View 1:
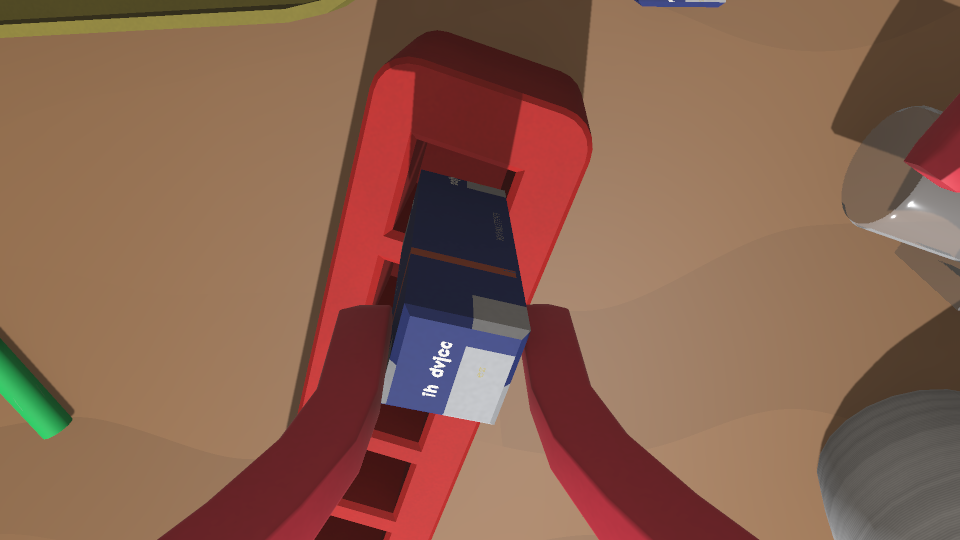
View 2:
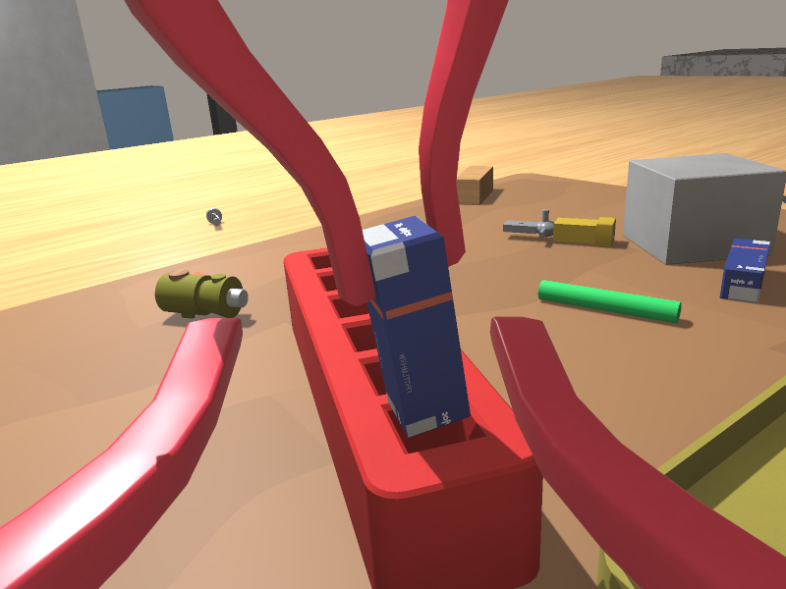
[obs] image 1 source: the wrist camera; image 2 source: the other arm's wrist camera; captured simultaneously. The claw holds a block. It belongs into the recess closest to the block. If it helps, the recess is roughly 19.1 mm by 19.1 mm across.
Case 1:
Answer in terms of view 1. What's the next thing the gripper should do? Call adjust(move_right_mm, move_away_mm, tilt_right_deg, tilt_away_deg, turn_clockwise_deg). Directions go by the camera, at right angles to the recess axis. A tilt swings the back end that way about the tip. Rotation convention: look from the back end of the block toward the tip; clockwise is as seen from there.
adjust(-0.9, -1.8, -7, 1, 1)

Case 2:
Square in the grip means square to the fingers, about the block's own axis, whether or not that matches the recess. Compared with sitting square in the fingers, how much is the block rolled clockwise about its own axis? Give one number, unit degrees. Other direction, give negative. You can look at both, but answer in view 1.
+15.0

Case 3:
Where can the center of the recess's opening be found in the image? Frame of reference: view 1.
[451, 204]

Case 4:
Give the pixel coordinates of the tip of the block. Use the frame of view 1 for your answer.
[452, 216]

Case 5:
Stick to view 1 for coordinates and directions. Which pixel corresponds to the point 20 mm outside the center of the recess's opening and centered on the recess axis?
[435, 250]

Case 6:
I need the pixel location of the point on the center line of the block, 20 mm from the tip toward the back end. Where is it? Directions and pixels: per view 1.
[452, 267]

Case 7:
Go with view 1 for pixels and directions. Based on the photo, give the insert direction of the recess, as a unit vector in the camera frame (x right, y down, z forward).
[0.09, -0.48, 0.87]

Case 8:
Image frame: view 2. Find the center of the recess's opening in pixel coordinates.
[434, 418]

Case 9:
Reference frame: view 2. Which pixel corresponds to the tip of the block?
[428, 412]

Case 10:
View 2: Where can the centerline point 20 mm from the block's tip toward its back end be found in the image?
[415, 341]

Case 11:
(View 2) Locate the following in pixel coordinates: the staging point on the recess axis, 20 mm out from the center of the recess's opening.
[431, 345]

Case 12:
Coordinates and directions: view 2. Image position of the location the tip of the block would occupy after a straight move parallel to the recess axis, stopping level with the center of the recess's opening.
[428, 415]

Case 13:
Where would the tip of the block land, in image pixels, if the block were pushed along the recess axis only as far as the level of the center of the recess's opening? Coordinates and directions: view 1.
[453, 213]
